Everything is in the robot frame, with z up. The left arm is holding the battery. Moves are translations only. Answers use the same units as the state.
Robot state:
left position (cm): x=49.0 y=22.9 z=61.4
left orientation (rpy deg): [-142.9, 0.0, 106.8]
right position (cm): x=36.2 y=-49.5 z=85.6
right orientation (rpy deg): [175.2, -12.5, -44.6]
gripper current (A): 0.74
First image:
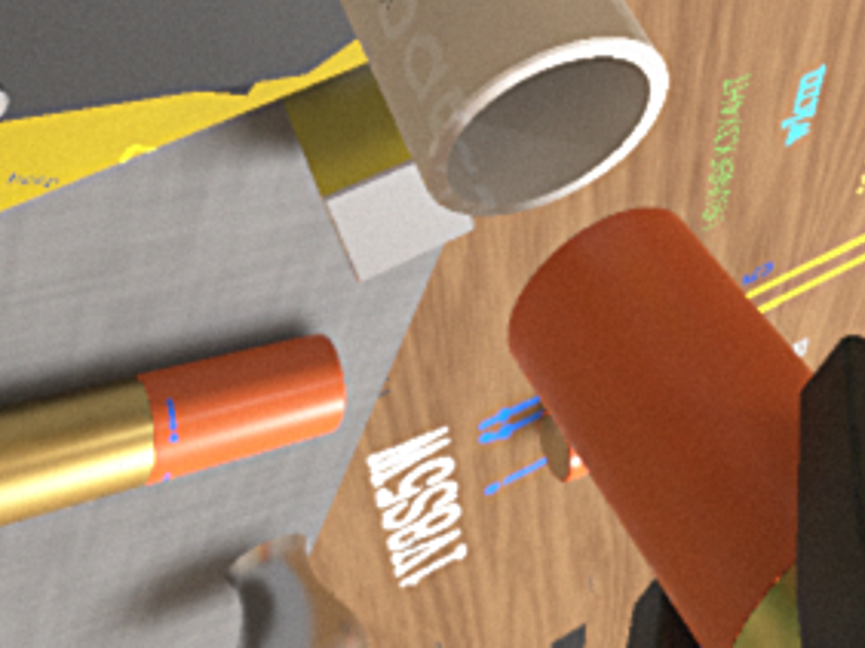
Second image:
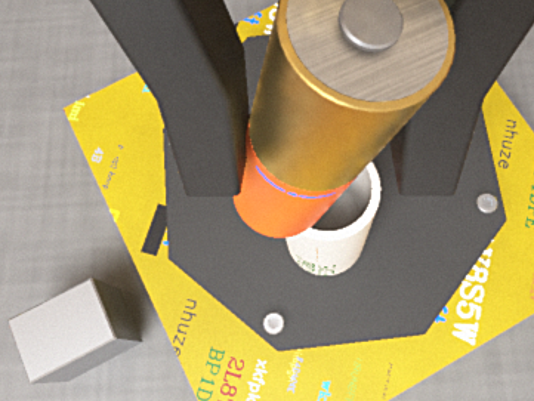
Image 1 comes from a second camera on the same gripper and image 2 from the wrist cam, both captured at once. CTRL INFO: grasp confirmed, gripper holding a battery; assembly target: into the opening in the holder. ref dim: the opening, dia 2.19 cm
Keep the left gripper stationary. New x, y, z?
x=49.0 y=22.9 z=61.4
